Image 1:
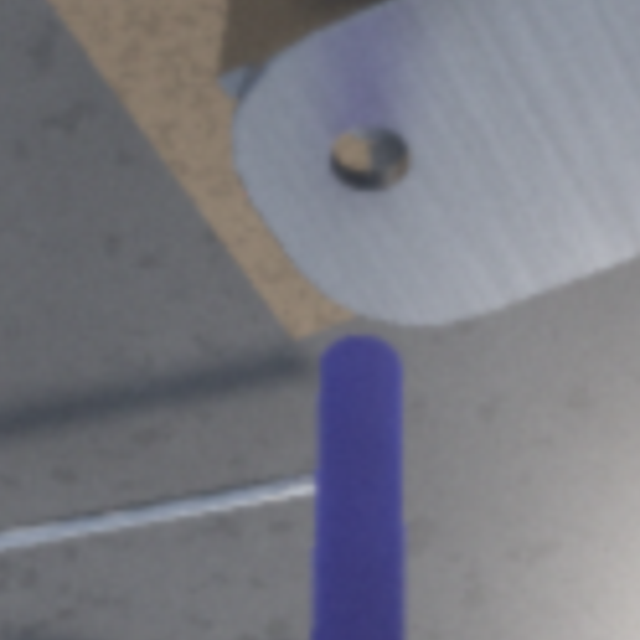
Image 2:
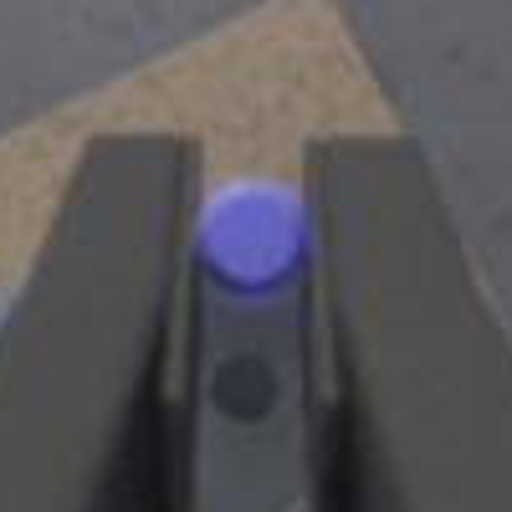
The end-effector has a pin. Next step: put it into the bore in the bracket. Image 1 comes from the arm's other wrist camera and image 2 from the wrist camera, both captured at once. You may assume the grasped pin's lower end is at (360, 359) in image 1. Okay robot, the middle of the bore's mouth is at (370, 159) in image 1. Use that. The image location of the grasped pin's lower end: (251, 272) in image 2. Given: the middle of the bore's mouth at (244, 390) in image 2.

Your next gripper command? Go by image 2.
Shift the pin 0.8 mm left and 13.8 mm toward the bottom of the picture. Then guide it straight in.
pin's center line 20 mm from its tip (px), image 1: (359, 503)
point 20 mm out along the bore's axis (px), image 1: (369, 283)
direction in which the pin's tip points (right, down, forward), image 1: [-0.01, -0.69, 0.73]
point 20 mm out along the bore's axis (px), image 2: (243, 395)
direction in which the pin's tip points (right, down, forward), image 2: [-0.03, 0.28, 0.96]
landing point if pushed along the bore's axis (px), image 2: (251, 277)
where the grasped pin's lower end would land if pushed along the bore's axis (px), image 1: (361, 262)

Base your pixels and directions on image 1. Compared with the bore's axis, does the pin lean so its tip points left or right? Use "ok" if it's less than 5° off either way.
ok
